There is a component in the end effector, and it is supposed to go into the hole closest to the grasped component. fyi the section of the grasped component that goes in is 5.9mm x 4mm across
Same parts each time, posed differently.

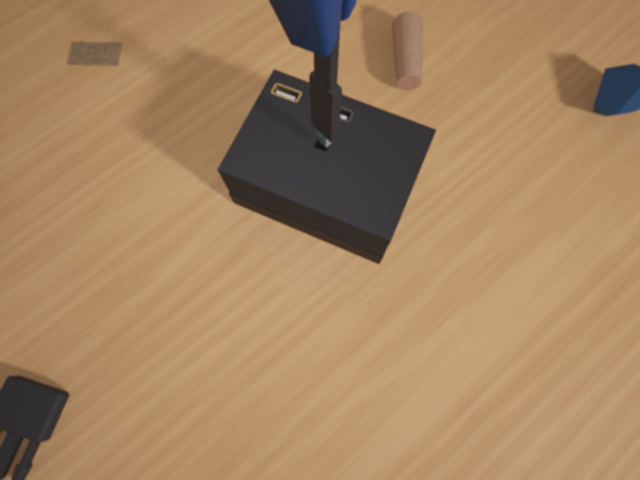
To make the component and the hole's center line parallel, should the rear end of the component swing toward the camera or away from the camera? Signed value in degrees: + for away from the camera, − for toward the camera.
0
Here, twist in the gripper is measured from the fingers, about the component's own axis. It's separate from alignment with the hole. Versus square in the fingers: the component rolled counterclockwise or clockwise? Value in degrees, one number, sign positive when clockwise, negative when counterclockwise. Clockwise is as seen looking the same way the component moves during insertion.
24
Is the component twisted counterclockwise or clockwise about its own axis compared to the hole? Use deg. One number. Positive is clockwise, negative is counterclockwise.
24
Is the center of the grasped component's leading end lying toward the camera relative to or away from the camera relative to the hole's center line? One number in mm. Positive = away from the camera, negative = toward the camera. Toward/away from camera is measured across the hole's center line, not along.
-1.0
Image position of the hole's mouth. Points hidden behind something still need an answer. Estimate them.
[321, 145]
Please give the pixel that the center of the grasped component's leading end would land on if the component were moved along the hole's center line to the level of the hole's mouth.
[324, 147]

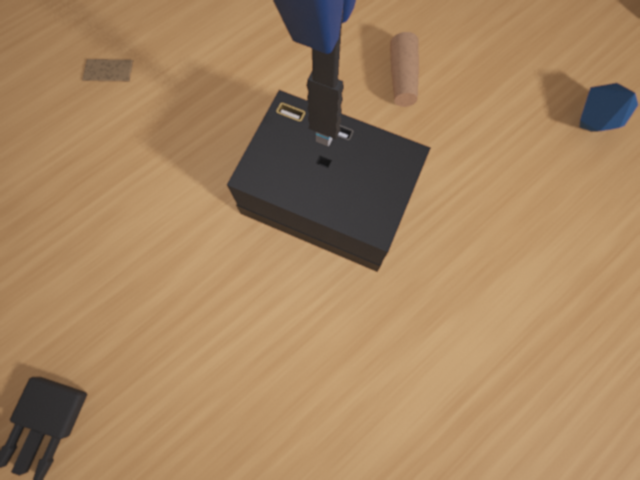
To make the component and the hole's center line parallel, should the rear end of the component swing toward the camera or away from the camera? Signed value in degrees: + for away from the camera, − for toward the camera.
0
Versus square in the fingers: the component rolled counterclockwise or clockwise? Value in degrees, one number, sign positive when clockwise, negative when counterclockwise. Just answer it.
0
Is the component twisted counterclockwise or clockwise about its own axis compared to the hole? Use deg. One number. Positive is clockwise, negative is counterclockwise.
0
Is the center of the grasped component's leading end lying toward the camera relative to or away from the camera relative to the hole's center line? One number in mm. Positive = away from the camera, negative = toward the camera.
0.0
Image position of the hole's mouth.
[323, 161]
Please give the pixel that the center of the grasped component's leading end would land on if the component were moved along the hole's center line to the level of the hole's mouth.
[323, 161]

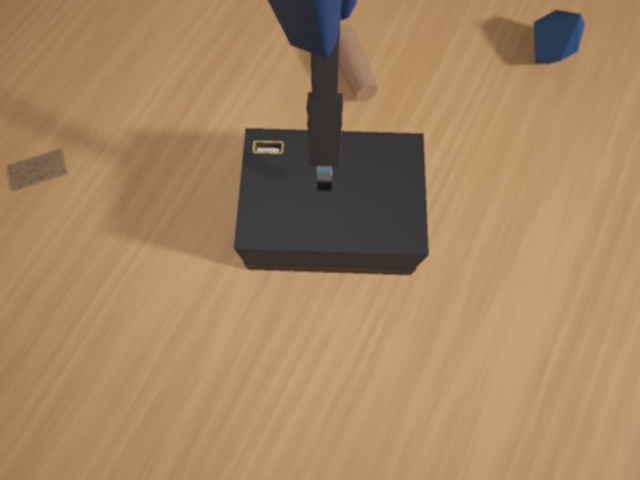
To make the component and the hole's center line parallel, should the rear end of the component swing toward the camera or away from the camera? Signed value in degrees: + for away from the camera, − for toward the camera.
-16
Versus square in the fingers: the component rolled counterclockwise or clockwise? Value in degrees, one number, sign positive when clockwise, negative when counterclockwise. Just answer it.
-21
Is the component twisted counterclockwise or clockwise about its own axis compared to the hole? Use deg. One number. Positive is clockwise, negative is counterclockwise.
2
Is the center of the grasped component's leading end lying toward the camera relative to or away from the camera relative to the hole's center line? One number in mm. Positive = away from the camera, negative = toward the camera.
0.0
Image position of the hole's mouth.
[324, 186]
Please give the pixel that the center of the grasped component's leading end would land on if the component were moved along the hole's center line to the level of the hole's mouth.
[324, 186]
